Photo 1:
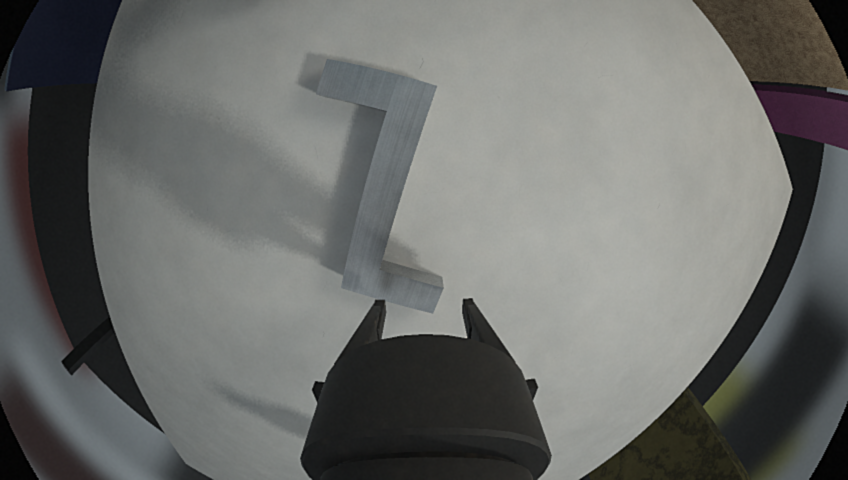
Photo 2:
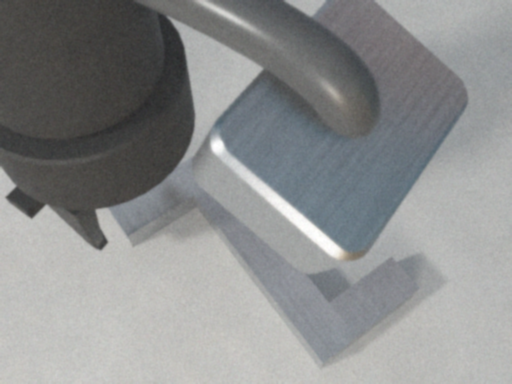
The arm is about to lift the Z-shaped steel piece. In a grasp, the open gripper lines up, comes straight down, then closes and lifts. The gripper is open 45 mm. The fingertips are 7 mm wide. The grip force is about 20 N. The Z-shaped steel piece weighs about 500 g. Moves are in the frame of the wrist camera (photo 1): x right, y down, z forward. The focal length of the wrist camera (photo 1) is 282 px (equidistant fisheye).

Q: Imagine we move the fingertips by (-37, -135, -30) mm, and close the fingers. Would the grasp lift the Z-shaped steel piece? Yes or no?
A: No
